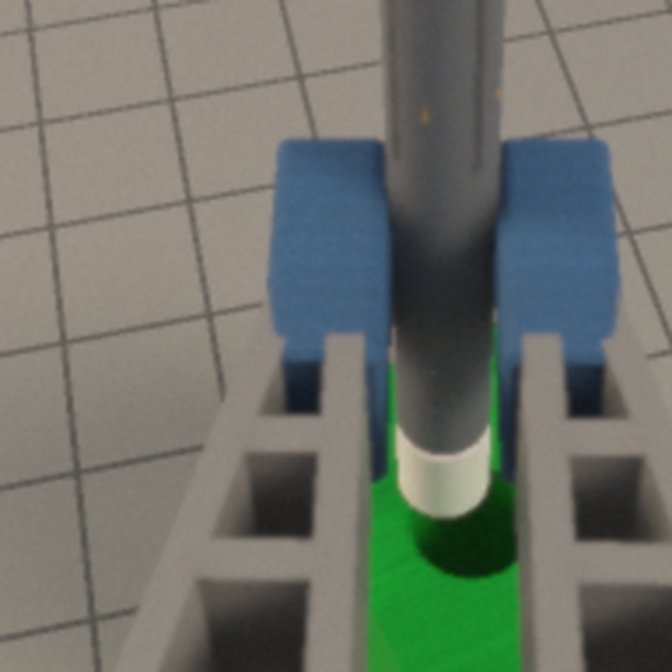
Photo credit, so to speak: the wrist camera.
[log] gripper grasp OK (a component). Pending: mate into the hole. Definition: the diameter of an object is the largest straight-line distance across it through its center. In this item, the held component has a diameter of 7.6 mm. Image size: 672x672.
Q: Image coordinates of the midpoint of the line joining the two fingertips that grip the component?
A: (443, 205)

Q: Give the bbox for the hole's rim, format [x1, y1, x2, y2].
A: [409, 462, 533, 576]

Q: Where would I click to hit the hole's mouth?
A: (471, 517)

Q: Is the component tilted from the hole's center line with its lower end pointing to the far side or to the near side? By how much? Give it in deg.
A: 0°

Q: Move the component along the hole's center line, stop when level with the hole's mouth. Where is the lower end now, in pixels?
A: (443, 500)

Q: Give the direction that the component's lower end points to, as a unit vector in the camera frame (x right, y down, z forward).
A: [0.03, 0.68, 0.73]

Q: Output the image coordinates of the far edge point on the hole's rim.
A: (471, 462)

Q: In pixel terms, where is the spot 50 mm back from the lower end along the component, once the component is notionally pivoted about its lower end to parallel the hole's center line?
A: (442, 97)

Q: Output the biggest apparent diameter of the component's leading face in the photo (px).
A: 65 px

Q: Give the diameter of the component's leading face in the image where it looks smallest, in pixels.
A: 59 px

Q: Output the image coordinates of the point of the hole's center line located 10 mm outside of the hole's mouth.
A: (472, 459)

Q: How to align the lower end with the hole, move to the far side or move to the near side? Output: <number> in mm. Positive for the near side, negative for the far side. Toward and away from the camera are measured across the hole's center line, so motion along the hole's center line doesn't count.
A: 1.6

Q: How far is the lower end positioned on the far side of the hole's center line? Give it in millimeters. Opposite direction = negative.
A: 1.6

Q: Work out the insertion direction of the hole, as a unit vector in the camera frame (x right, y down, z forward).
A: [0.03, 0.69, 0.72]

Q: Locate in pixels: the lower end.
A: (443, 481)

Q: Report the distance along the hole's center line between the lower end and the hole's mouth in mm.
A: 3.3 mm

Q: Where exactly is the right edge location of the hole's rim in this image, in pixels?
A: (533, 519)

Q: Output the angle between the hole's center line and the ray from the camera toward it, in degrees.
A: 28°

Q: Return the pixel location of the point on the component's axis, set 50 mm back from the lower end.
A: (442, 101)

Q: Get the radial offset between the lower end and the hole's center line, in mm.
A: 2.9 mm
